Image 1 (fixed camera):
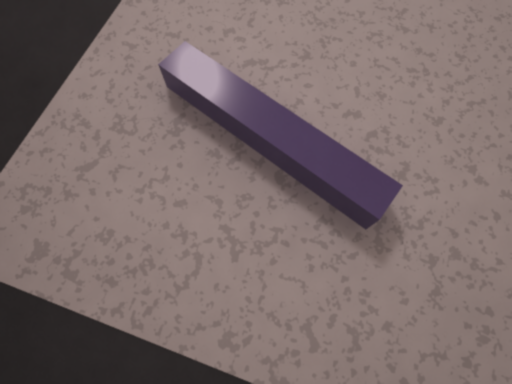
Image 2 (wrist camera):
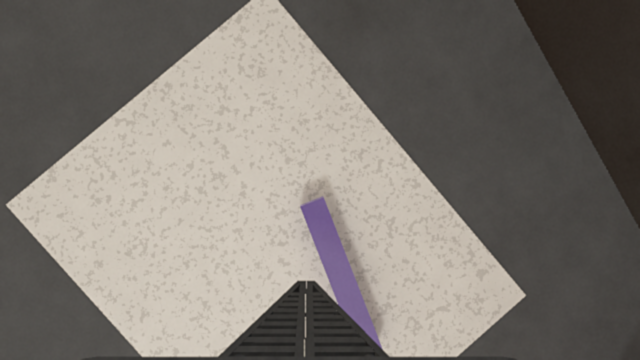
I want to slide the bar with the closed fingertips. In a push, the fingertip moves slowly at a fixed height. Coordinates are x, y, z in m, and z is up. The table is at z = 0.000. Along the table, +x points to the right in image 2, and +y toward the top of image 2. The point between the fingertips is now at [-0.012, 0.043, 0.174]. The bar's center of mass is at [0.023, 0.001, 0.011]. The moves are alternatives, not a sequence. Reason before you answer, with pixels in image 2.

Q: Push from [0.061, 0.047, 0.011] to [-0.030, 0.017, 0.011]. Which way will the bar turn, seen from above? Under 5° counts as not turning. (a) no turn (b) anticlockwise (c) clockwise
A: Center of mass: [340, 276]
Path: [377, 231] to [290, 261]
Looking along the push, its line passes 0.032 m right of the center of mass.
Pushing on the right turns it counterclockwise.
Answer: b

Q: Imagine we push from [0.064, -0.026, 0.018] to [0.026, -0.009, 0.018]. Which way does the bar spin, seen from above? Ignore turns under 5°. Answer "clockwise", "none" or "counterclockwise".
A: Center of mass: [340, 276]
Path: [381, 303] to [345, 288]
Looking along the push, its line passes 0.008 m left of the center of mass.
Pushing on the left turns it clockwise.
Answer: clockwise
